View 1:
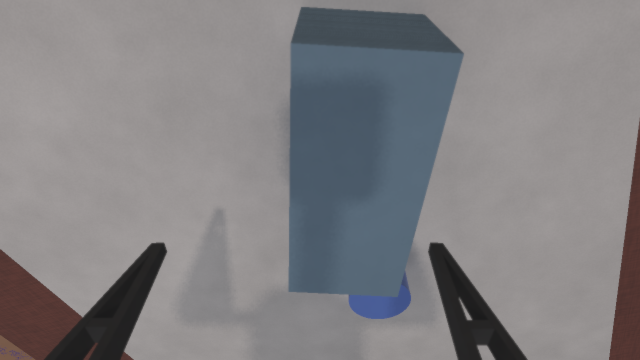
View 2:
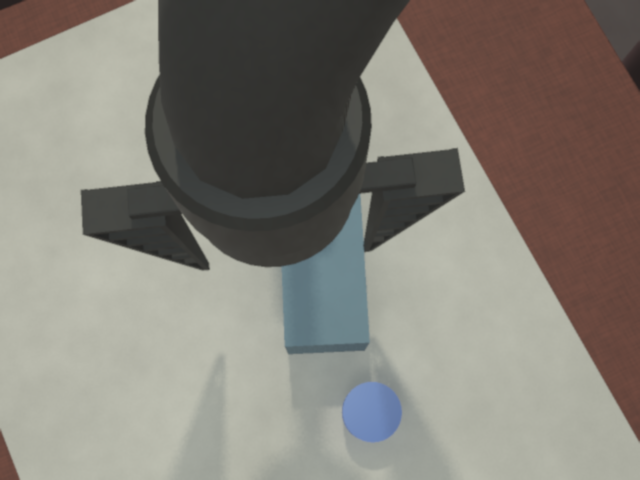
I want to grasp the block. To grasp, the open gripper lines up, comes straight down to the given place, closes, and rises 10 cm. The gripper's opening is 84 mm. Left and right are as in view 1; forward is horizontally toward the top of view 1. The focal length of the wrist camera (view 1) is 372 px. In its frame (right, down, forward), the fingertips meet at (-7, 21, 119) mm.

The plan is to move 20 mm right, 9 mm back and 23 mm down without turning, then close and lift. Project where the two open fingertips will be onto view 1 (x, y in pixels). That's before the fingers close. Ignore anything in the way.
(244, 222) and (464, 222)

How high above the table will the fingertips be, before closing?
46 mm

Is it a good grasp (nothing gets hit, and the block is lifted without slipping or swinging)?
Yes

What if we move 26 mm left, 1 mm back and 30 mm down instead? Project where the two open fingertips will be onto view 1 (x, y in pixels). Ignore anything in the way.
(128, 192) and (343, 192)

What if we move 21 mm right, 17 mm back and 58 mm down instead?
(262, 185) and (440, 185)

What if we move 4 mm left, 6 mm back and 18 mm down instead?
(176, 223) and (403, 223)

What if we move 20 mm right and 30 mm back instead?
(239, 306) and (470, 307)

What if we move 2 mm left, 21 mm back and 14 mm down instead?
(185, 259) and (405, 260)

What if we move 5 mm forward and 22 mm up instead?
(131, 293) and (451, 294)

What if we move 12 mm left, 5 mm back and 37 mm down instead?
(171, 190) and (376, 190)
